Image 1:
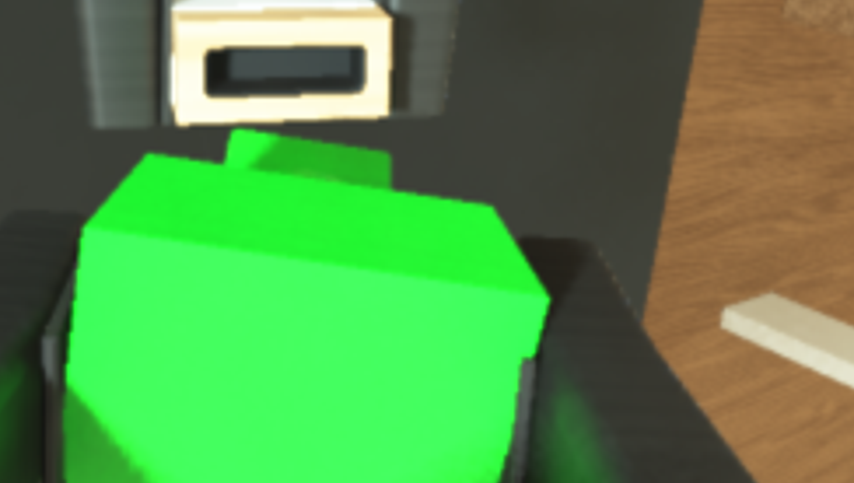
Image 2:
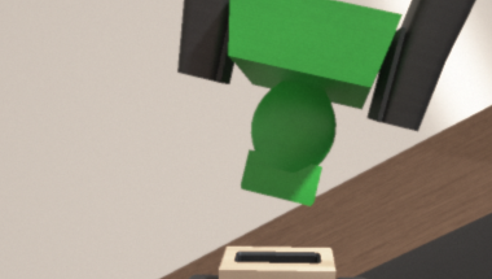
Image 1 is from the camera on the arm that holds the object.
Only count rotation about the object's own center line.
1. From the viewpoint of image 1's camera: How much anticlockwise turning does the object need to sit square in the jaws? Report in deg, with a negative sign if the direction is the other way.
7
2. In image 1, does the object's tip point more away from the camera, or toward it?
Away
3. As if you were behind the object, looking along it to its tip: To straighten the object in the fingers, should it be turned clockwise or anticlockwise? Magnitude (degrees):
7° anticlockwise
